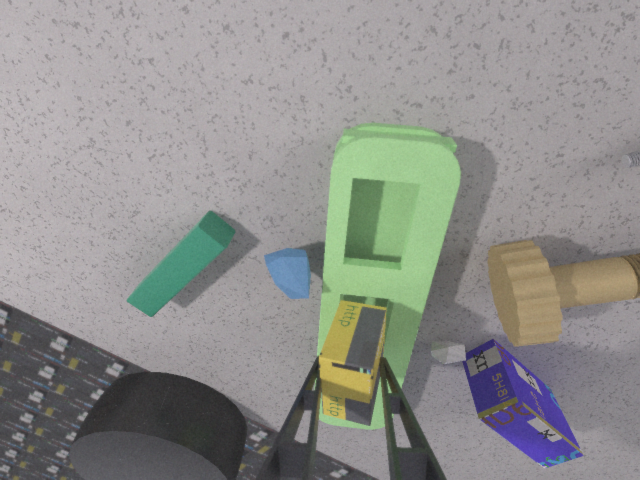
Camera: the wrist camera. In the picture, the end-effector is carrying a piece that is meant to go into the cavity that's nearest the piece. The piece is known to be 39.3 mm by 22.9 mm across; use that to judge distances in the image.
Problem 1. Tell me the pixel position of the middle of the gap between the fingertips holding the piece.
(351, 359)
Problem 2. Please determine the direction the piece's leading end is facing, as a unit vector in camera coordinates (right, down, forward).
[0.29, -0.51, 0.81]
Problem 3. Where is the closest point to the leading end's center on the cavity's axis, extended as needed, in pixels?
(362, 334)
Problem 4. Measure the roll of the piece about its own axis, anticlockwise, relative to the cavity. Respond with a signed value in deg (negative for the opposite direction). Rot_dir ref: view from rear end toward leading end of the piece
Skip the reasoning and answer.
6
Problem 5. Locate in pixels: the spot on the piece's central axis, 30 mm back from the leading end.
(349, 378)
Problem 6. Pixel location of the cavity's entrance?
(362, 327)
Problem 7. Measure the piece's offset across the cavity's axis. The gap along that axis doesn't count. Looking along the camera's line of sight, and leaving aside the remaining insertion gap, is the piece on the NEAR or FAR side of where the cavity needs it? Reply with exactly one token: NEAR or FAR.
NEAR
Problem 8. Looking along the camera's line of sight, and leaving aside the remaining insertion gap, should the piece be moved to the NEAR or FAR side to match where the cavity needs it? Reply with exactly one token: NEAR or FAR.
FAR
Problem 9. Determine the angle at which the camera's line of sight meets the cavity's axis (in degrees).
46 degrees
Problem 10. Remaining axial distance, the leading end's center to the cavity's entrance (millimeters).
5 mm
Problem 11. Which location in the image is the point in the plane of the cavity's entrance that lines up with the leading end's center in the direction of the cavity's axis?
(362, 324)
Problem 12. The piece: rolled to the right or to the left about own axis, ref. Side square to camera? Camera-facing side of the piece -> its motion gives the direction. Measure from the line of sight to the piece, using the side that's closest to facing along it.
left
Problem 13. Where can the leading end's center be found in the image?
(362, 331)
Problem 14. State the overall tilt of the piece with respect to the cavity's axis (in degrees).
12 degrees
